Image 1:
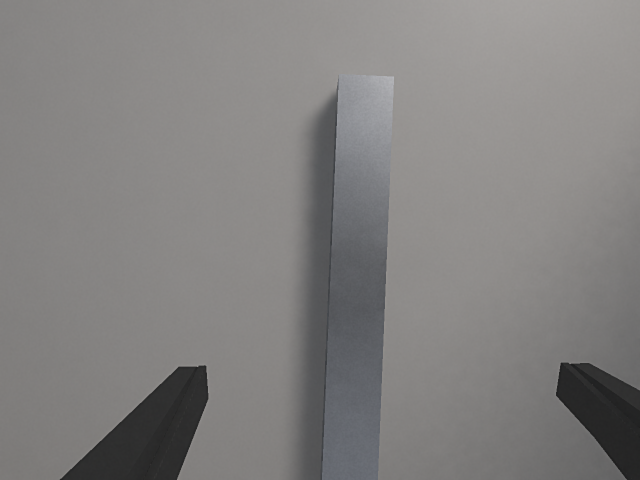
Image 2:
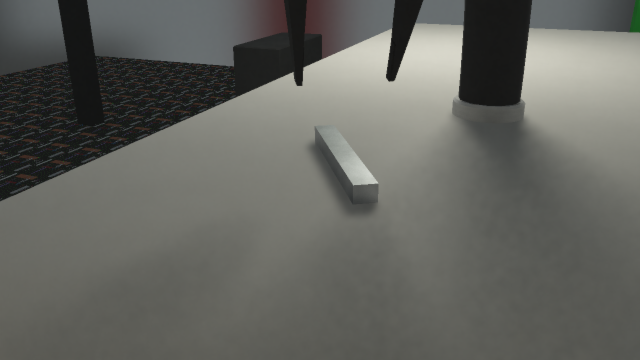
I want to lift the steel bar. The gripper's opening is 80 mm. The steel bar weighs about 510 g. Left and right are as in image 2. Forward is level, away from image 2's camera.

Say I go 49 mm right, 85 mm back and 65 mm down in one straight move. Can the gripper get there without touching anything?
Yes.
